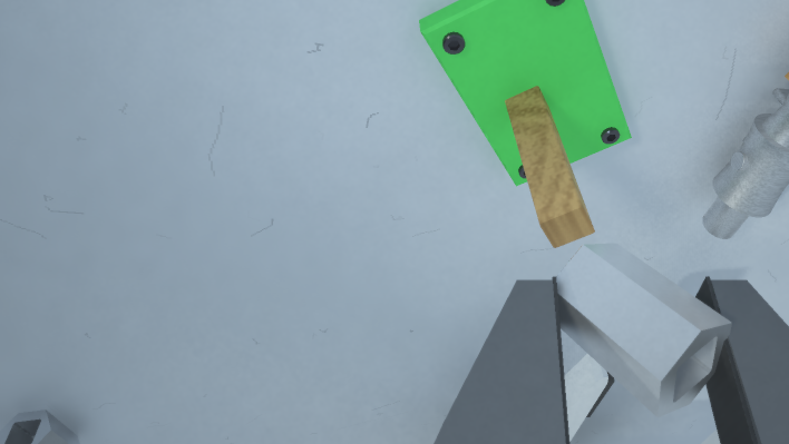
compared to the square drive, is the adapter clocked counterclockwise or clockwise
clockwise
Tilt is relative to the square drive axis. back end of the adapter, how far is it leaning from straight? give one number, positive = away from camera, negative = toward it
-4°
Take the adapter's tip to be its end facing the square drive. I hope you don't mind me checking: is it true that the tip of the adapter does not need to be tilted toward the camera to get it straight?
No
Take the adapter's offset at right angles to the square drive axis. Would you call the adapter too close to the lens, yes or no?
No
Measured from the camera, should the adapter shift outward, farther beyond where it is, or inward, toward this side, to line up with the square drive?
Inward
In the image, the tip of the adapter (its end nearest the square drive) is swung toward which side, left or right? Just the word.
left
